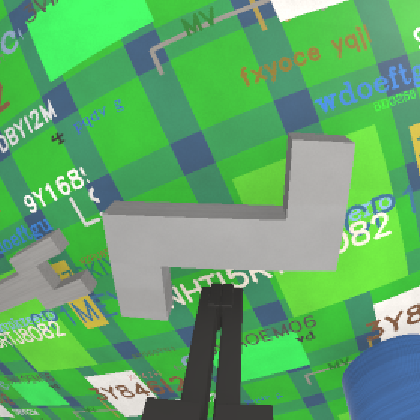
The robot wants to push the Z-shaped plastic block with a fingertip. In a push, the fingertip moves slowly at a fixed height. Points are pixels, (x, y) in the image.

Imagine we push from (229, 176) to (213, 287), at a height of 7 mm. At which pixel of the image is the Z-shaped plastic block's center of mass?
(222, 236)

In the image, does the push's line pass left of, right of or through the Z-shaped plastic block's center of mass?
Through it

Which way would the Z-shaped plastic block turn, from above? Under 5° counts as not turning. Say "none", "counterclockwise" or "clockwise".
none
